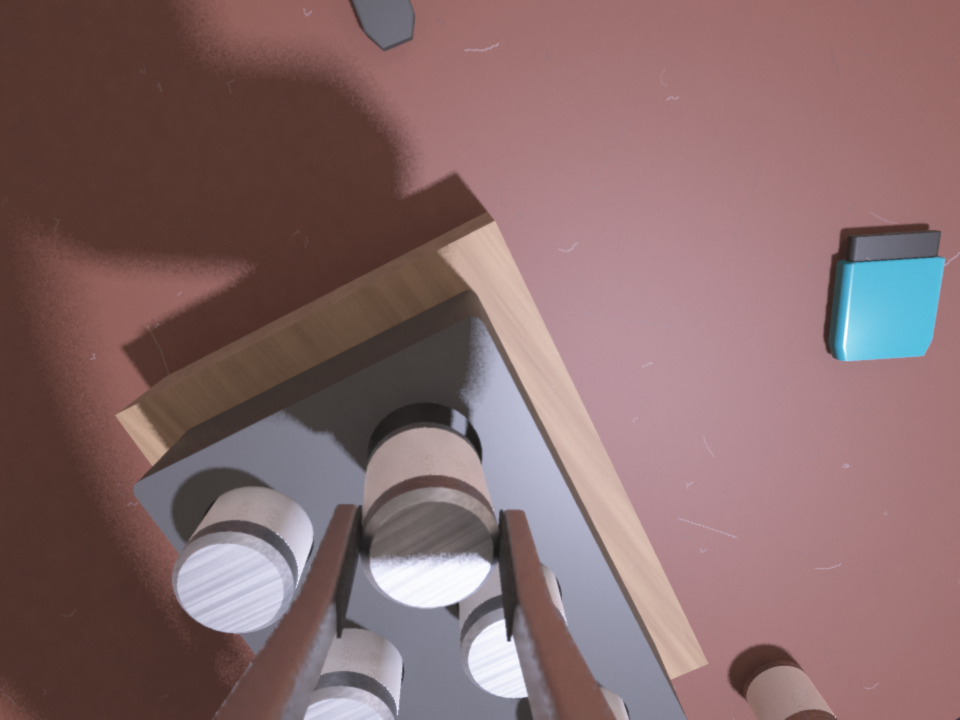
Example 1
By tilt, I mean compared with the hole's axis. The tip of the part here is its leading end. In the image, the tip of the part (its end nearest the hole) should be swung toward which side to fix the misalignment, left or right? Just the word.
right
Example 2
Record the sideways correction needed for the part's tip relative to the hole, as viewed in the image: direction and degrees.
Right, 5°
